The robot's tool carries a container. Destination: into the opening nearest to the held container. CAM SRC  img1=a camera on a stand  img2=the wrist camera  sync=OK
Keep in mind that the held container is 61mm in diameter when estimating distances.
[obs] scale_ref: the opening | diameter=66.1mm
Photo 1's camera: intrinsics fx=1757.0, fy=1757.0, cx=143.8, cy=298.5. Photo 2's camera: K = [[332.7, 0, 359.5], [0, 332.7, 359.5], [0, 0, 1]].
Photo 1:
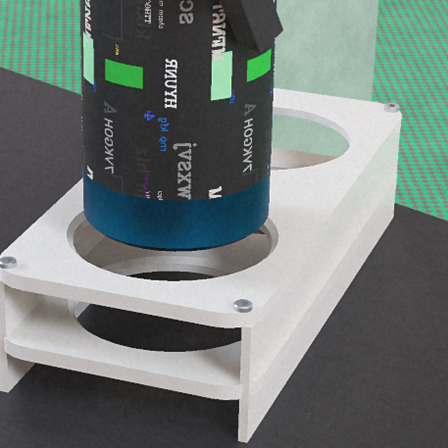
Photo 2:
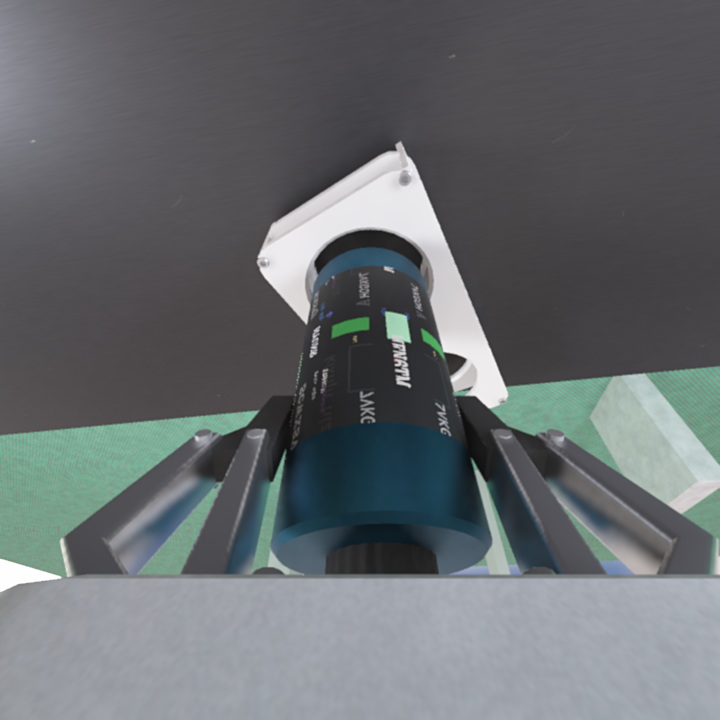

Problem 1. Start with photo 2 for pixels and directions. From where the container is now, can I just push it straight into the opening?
Yes. It's lined up and straight, so slide it straight in.
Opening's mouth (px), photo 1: [172, 233]
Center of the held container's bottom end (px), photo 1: [176, 214]
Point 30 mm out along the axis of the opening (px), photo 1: [173, 149]
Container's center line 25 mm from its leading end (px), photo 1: [176, 143]
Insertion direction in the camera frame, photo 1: [0.00, 0.89, 0.46]
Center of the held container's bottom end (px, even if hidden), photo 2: [369, 299]
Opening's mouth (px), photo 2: [369, 289]
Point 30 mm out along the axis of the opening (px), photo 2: [370, 324]
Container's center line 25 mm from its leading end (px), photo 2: [370, 329]
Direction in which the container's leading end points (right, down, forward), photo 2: [-0.01, -0.71, 0.70]
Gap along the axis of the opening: 7 mm
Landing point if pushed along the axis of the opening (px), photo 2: [369, 292]
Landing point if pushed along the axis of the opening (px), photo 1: [175, 232]

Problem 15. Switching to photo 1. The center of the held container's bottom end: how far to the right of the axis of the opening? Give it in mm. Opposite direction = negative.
1

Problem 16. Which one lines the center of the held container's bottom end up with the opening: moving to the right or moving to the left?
Left
